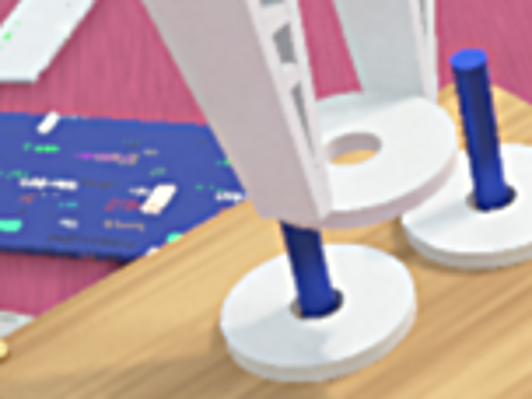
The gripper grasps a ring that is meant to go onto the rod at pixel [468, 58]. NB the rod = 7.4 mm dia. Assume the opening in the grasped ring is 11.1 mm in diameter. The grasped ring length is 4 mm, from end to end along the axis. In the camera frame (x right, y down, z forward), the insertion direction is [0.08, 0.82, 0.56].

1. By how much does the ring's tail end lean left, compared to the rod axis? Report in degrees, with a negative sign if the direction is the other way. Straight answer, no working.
0.0

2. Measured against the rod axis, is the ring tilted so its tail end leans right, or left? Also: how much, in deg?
0.0°

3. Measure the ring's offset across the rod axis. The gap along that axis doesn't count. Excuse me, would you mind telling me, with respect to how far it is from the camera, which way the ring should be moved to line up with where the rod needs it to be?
Farther from the camera

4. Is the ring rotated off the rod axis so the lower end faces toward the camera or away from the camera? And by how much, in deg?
0.0°

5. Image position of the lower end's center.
[356, 168]

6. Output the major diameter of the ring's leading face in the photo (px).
209 px

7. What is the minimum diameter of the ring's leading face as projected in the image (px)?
115 px

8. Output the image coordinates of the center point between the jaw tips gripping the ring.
[353, 158]

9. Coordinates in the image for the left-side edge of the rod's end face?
[450, 61]

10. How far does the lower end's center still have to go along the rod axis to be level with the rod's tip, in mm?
4.2 mm

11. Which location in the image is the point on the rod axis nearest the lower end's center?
[465, 40]

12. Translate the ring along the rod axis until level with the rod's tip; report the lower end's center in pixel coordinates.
[359, 186]
